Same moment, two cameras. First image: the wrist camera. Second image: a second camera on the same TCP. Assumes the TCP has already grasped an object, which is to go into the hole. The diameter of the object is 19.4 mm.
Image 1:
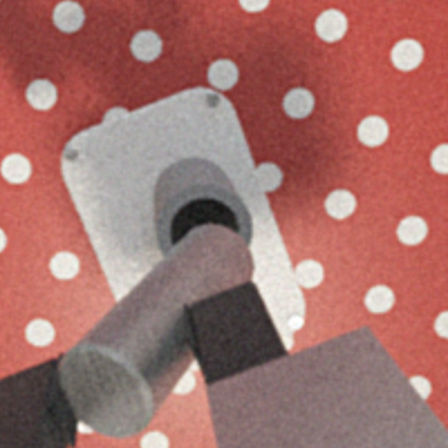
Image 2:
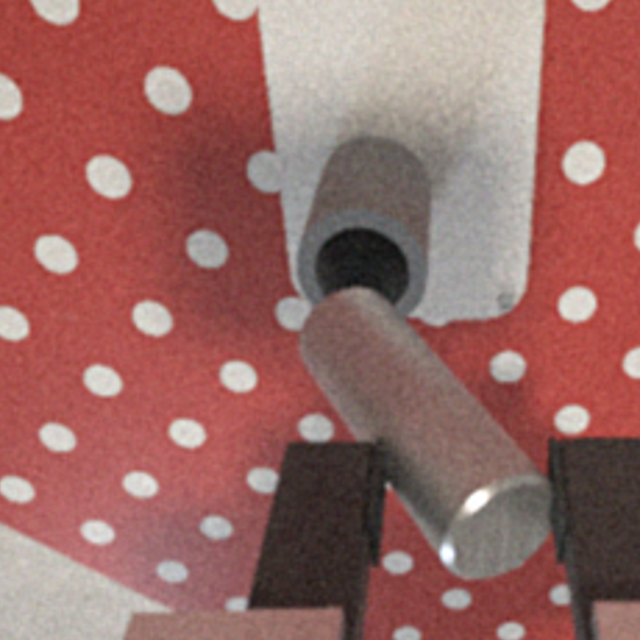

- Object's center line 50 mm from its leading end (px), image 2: (477, 497)
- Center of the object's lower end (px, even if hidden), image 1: (217, 259)
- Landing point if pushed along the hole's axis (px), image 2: (358, 272)
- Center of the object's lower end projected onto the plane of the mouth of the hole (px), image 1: (207, 231)
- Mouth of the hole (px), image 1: (204, 231)
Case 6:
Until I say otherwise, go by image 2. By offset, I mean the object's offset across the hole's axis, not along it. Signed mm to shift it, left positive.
-1 mm
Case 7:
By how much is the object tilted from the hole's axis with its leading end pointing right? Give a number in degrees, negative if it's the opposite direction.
-28
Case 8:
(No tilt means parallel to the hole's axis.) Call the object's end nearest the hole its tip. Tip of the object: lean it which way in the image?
Right
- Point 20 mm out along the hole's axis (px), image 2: (353, 321)
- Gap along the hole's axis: 2.5 cm
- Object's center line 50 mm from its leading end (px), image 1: (122, 369)
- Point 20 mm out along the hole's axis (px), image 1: (212, 253)
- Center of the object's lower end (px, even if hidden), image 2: (346, 334)
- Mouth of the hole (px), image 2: (362, 272)
